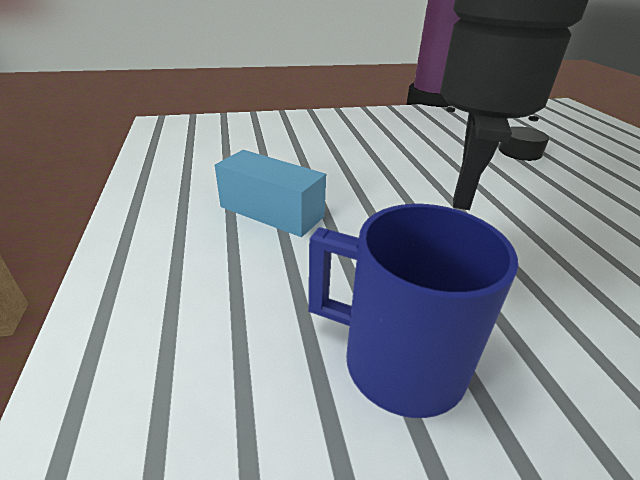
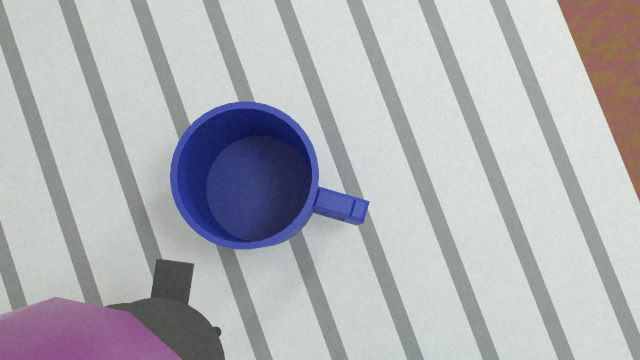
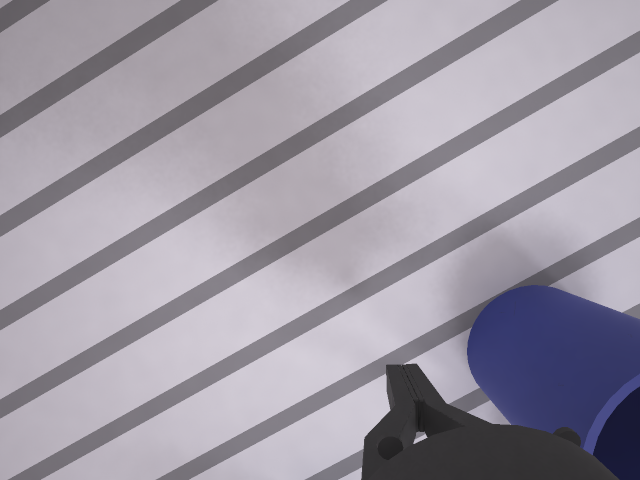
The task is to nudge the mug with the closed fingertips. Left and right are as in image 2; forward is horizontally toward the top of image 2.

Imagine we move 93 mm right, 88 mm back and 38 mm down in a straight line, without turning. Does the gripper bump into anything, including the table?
No
